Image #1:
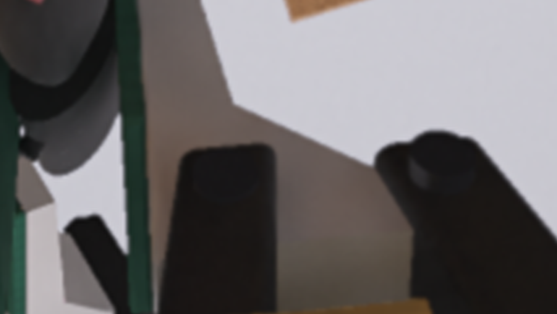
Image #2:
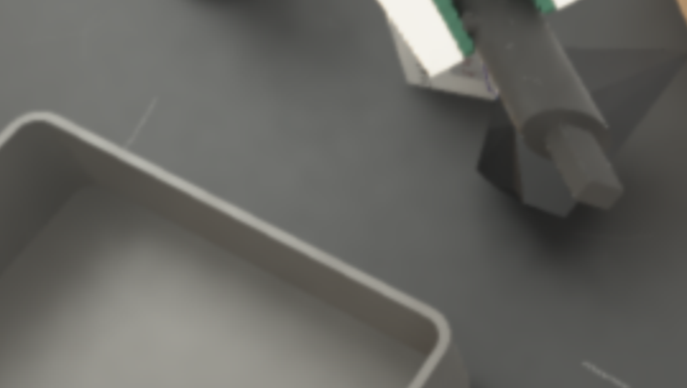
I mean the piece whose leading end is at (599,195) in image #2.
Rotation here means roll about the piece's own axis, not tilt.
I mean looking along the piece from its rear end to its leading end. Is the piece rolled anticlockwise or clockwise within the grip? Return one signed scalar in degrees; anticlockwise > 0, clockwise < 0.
-32
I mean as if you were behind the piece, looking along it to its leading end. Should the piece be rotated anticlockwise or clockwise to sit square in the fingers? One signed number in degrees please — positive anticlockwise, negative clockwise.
32
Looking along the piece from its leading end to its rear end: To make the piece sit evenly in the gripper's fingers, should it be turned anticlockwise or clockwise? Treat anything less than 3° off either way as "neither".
Clockwise
